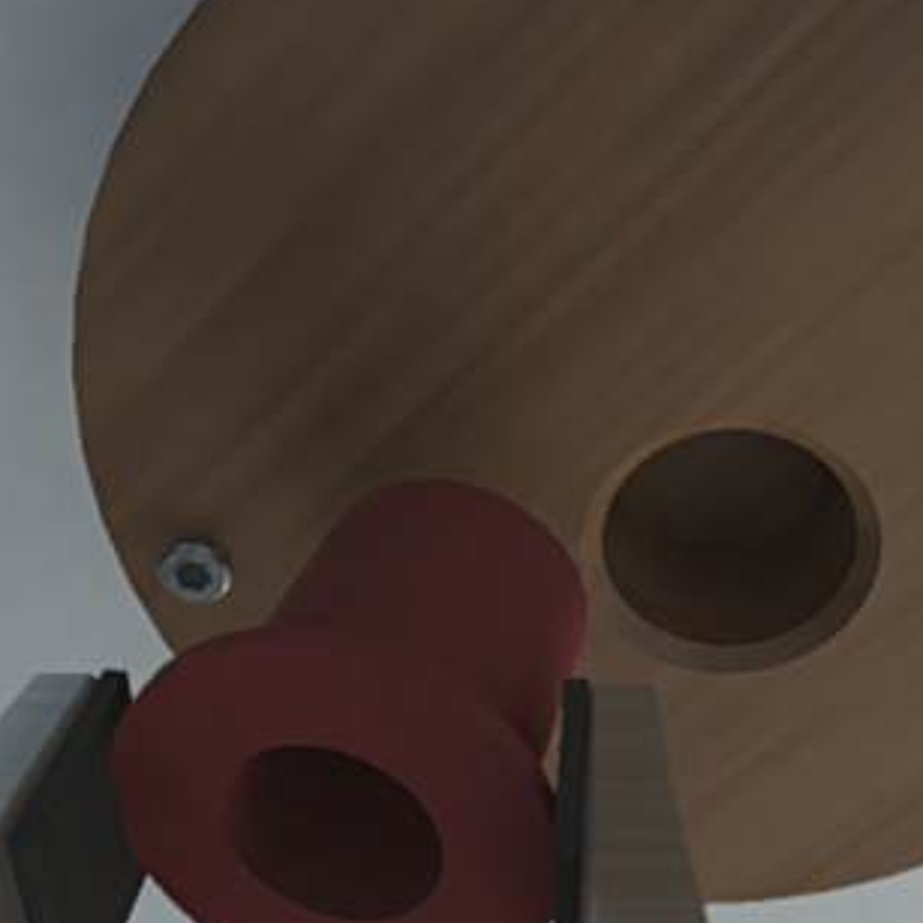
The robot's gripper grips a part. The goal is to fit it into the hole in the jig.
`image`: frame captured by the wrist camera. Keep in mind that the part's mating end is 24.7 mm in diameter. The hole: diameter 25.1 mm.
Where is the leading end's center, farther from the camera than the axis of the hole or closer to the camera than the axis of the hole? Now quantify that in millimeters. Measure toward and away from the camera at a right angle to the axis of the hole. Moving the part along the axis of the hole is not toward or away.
1 mm closer

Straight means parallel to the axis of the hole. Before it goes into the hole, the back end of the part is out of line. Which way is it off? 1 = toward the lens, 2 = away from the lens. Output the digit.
2

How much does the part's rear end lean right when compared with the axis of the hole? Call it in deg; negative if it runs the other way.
-11

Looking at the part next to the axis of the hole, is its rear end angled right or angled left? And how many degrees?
11° left

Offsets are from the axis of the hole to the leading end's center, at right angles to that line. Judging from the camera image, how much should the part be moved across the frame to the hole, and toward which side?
26 mm toward the right

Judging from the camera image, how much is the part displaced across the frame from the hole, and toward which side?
26 mm toward the left

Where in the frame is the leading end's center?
(452, 598)

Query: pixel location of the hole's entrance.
(730, 553)

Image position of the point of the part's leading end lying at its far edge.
(456, 705)

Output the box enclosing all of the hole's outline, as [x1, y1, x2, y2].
[602, 440, 860, 657]

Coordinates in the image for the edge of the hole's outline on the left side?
(601, 548)

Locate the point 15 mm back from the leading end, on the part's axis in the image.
(396, 709)

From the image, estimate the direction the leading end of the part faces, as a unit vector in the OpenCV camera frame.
[0.19, -0.46, 0.87]

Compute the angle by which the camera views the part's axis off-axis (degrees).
40

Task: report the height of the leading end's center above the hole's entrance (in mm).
10

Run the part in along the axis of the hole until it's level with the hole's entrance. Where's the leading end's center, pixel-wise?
(465, 536)

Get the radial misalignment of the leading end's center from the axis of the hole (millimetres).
26
